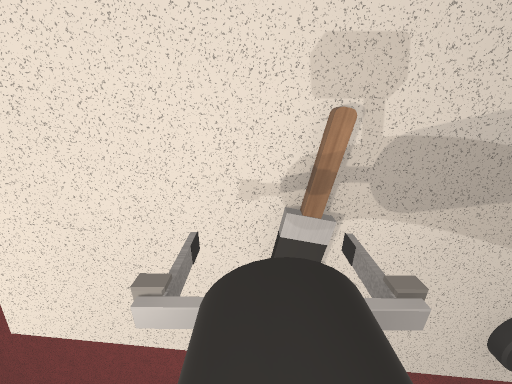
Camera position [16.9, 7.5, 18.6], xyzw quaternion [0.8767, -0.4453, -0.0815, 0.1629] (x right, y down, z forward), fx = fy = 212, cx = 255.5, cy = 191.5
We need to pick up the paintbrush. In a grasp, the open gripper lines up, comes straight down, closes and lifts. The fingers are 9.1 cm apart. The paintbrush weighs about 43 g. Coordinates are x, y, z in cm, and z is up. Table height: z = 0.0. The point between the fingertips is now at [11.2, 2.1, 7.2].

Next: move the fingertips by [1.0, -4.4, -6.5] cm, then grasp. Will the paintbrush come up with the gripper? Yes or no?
Yes
